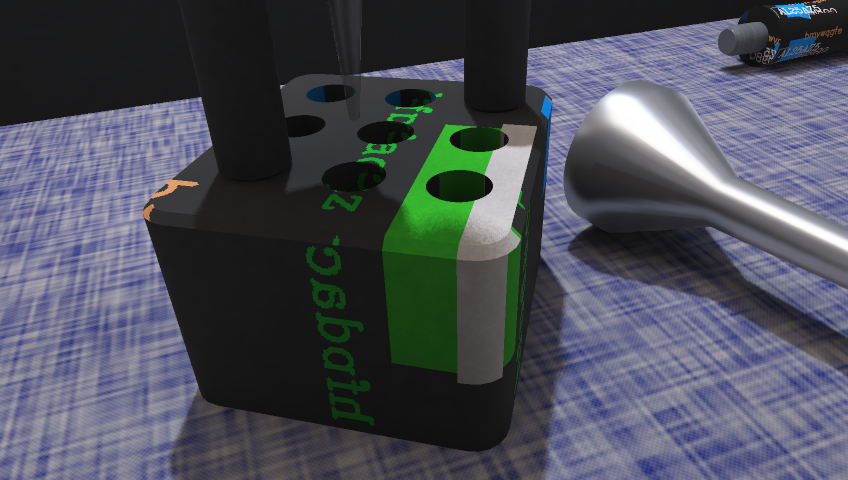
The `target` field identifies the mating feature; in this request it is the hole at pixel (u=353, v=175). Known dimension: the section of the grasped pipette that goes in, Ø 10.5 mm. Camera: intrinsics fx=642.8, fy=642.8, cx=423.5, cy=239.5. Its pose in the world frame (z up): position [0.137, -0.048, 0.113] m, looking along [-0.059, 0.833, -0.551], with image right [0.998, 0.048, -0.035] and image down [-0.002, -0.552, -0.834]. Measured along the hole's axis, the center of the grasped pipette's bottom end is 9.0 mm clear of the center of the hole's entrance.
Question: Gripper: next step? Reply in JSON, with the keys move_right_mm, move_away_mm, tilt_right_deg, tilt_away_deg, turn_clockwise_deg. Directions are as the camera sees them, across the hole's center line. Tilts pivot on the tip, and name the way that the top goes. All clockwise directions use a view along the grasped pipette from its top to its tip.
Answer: {"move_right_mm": -1.4, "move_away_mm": -8.4, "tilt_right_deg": -1, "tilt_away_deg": 0, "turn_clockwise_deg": 0}
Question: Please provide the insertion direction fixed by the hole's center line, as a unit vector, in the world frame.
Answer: [0.00, 0.00, -1.00]
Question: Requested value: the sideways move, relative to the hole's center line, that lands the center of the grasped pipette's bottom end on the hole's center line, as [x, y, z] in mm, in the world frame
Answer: [0.2, -8.5, 0.0]
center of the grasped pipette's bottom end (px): (354, 118)
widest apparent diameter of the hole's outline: 65 px
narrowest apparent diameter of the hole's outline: 30 px
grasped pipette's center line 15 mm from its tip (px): (348, 46)
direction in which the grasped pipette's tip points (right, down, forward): [0.02, 0.83, 0.55]
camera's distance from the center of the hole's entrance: 13.3 cm
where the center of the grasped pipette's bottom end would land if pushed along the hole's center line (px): (358, 157)
